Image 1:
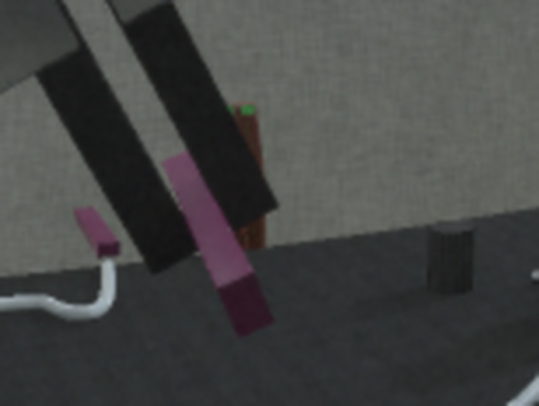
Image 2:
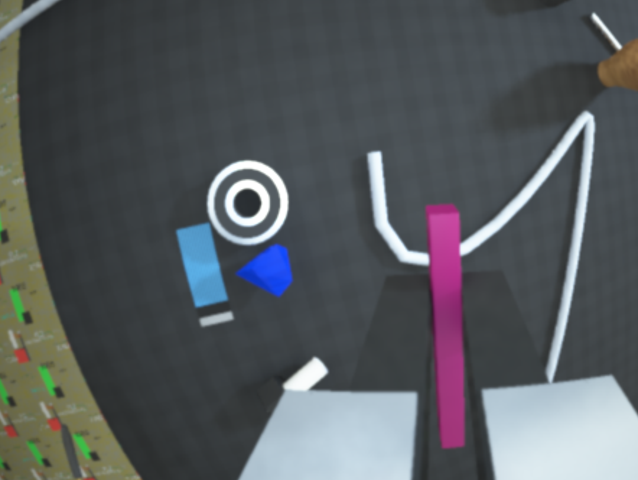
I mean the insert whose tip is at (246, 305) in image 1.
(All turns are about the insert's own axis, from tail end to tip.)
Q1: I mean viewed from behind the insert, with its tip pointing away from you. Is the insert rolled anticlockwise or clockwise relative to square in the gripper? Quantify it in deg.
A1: 5.7 degrees anticlockwise
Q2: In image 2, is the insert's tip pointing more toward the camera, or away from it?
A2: away
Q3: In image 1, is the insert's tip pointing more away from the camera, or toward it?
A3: toward
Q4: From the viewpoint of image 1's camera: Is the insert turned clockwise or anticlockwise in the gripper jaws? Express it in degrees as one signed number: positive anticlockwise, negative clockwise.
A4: -5.7
